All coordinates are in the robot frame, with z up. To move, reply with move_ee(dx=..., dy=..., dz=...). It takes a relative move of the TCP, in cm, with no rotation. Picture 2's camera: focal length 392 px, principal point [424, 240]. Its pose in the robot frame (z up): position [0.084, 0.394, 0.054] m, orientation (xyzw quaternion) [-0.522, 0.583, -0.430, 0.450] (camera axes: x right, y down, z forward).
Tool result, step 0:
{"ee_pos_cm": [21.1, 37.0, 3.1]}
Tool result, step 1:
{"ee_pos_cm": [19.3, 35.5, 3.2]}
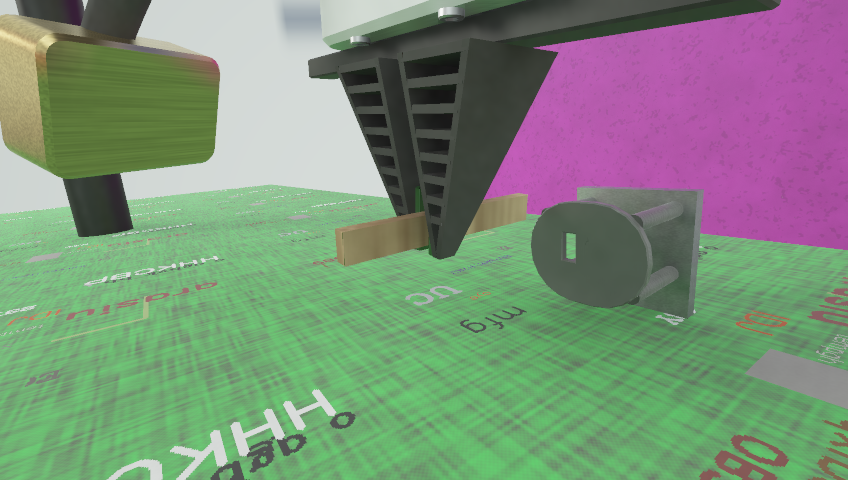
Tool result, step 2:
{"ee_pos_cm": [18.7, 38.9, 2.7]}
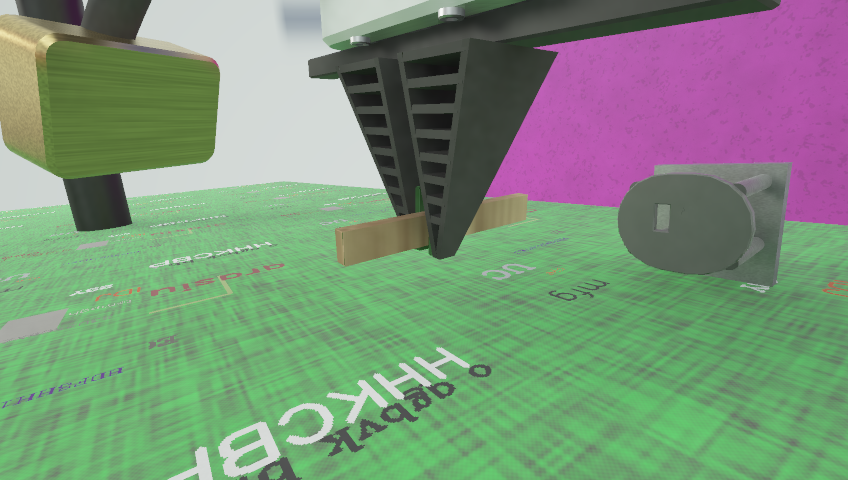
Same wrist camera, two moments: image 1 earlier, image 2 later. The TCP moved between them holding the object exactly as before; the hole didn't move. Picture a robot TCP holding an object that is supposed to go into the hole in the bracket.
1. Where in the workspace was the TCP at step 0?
[21.1, 37.0, 3.1]
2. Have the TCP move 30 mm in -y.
move_ee(dx=0.0, dy=-3.0, dz=0.0)
